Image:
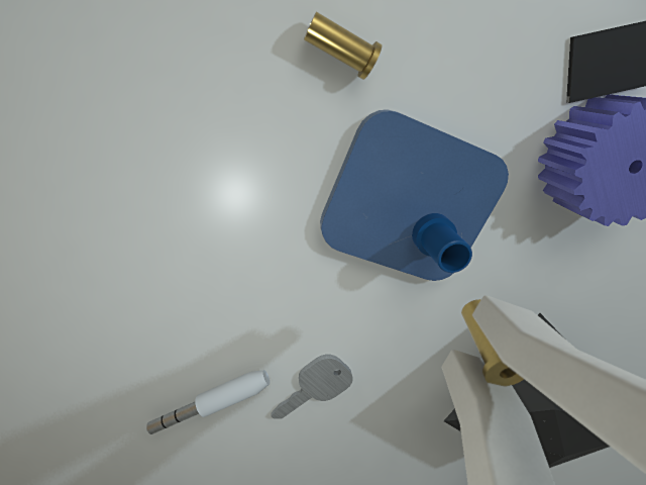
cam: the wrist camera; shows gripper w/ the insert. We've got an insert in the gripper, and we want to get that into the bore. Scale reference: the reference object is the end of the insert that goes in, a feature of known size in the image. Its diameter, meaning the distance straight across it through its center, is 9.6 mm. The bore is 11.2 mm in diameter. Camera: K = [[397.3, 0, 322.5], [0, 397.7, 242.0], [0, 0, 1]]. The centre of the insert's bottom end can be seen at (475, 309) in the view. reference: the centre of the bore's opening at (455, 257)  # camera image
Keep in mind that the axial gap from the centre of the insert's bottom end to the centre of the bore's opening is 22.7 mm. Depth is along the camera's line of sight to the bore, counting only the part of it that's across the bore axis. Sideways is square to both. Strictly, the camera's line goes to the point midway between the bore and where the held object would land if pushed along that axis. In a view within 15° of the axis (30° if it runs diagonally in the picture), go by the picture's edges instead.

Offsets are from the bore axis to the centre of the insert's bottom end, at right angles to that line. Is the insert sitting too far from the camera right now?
Yes
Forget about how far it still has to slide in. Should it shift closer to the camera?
Yes
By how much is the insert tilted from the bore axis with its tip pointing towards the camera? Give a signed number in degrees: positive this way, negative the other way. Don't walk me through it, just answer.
7
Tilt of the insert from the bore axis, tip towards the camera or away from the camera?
towards
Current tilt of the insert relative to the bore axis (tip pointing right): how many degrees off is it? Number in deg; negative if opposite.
10
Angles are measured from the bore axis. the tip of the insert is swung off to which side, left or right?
right
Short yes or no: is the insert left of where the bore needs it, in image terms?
Yes
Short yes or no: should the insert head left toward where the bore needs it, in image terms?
No
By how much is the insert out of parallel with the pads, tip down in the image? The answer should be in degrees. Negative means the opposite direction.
-12
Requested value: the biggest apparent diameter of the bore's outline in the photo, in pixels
30 px
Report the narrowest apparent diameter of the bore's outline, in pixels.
25 px
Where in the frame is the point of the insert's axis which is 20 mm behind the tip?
(501, 359)
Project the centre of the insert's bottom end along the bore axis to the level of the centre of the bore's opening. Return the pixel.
(448, 276)
